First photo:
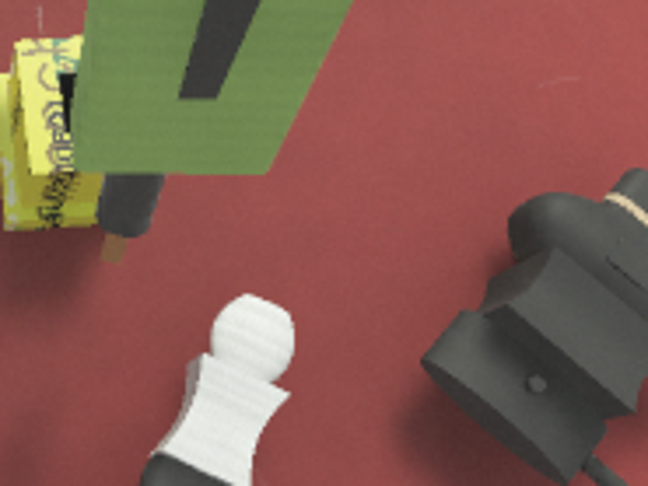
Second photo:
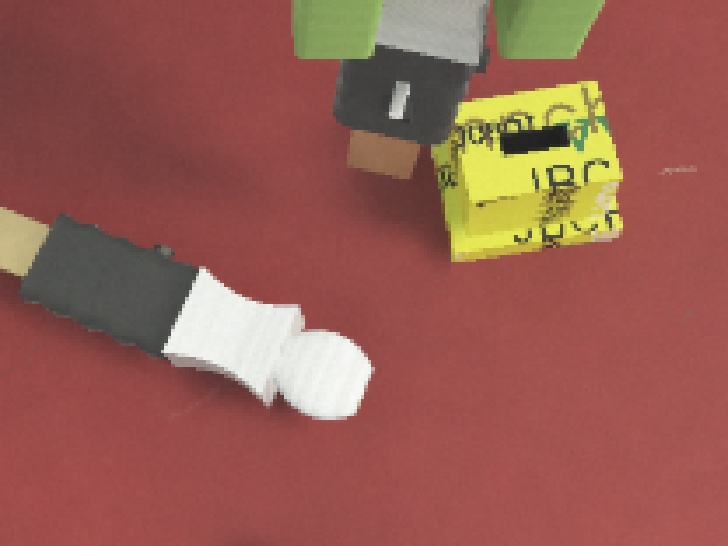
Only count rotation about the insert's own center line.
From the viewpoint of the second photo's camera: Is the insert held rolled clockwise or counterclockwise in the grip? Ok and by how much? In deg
Clockwise, 14°

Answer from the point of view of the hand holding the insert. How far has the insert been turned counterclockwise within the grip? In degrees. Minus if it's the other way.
-14

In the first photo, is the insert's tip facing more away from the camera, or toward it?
Away

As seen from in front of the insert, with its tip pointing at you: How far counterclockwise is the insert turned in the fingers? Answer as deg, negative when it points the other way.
14

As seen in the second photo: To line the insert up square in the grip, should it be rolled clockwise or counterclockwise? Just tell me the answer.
Counterclockwise
